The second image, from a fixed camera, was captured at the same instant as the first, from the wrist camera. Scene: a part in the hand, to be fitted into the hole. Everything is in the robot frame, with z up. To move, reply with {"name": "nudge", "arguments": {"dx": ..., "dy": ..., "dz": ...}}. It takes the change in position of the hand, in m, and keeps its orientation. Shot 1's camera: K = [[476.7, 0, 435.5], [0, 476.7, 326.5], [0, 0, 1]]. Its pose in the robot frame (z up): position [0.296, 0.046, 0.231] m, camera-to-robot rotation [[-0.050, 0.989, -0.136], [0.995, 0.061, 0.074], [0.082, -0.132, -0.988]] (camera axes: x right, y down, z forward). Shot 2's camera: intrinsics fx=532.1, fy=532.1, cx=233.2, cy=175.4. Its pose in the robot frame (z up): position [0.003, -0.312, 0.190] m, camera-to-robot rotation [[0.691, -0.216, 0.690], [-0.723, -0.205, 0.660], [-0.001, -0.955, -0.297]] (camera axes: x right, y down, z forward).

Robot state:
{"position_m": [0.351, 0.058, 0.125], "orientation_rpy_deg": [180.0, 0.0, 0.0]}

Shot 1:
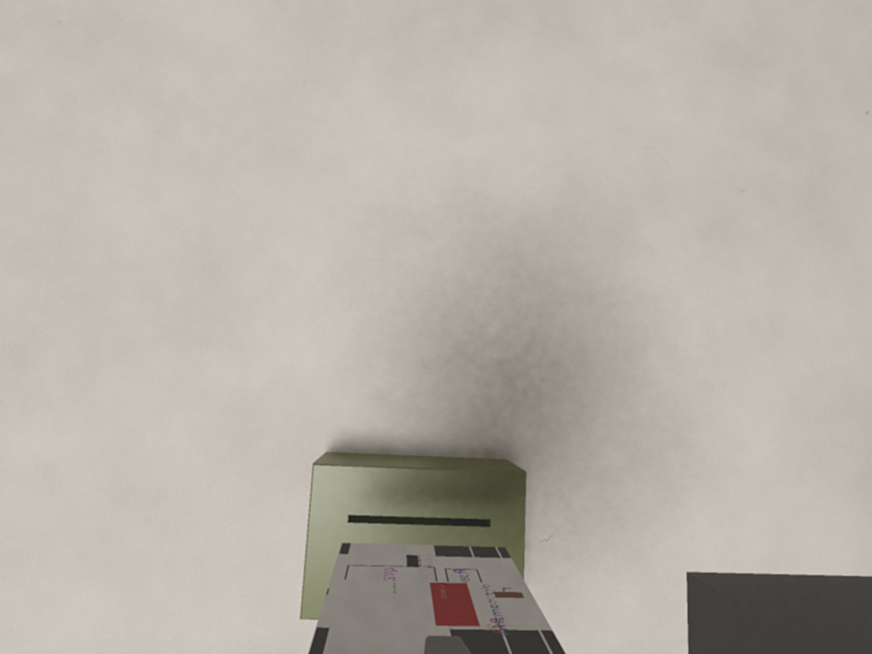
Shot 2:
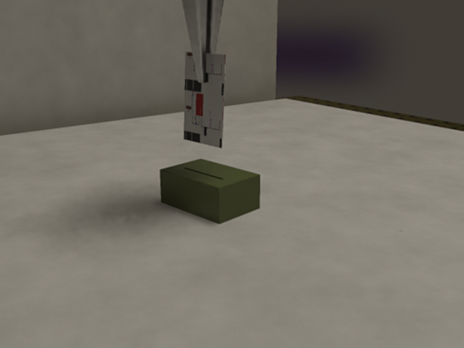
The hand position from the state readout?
[0.351, 0.058, 0.125]
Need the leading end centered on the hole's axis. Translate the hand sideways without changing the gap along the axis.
{"name": "nudge", "arguments": {"dx": 0.000, "dy": 0.000, "dz": 0.000}}
